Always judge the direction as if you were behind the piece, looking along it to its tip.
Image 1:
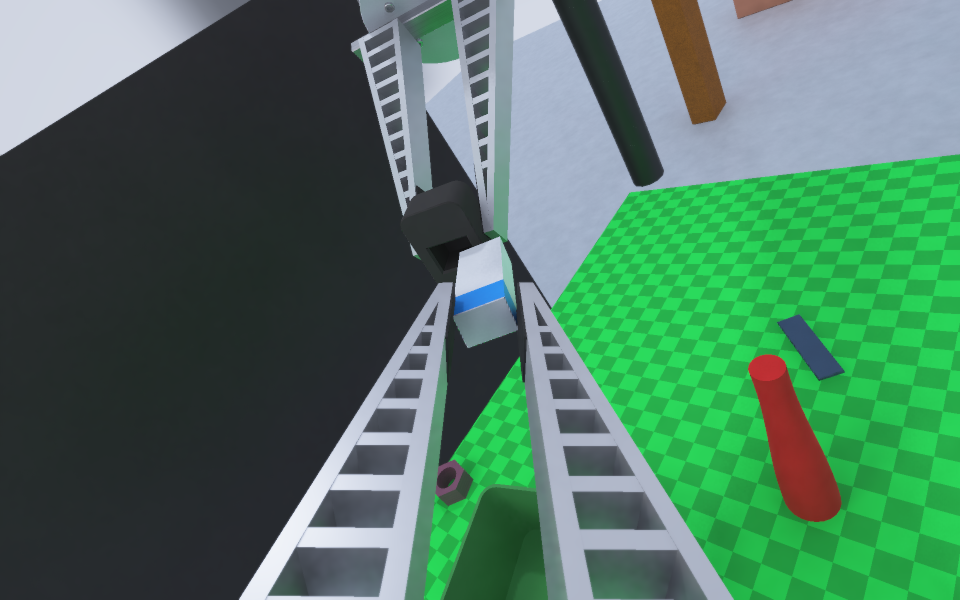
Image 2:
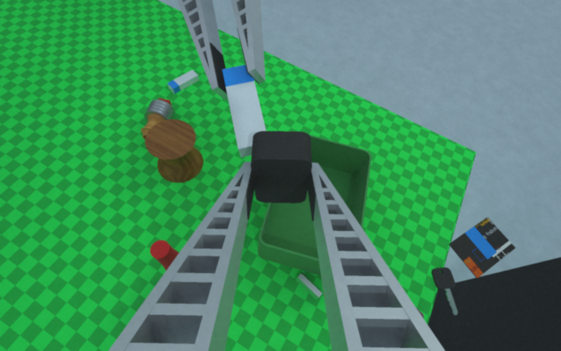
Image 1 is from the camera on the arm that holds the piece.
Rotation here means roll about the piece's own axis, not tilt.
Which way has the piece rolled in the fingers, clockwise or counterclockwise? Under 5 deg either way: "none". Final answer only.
counterclockwise
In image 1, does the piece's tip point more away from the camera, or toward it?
away
